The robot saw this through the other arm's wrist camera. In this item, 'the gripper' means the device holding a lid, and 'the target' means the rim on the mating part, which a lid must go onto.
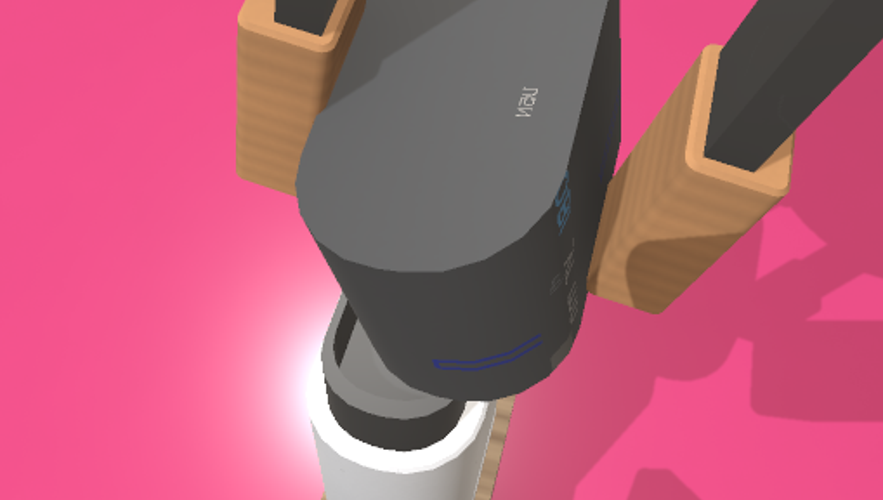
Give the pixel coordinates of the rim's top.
(420, 279)

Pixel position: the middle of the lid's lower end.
(496, 220)

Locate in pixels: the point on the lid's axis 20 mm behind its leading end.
(474, 122)

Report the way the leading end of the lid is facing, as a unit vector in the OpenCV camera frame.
[0.31, 0.47, 0.83]

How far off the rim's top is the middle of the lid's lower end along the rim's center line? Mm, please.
16.4 mm

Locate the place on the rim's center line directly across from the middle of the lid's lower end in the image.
(422, 210)

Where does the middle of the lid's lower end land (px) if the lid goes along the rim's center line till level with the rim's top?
(486, 289)

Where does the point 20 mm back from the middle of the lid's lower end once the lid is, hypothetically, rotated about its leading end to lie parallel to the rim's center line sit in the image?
(512, 109)

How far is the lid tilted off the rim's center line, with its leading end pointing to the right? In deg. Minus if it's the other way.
12

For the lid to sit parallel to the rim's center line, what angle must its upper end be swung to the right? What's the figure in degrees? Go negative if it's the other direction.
12

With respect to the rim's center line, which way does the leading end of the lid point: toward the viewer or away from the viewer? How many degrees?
away, 5°

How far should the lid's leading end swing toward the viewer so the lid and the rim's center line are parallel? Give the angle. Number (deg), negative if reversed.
5

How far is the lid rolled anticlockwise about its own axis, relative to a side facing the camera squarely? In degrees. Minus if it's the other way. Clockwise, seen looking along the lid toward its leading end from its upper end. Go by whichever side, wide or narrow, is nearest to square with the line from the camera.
-23

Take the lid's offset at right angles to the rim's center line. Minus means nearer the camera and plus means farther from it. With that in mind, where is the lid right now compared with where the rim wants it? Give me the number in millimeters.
-0.9 mm

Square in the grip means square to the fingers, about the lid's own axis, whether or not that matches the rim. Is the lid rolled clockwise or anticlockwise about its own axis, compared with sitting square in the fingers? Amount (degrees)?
anticlockwise, 1°
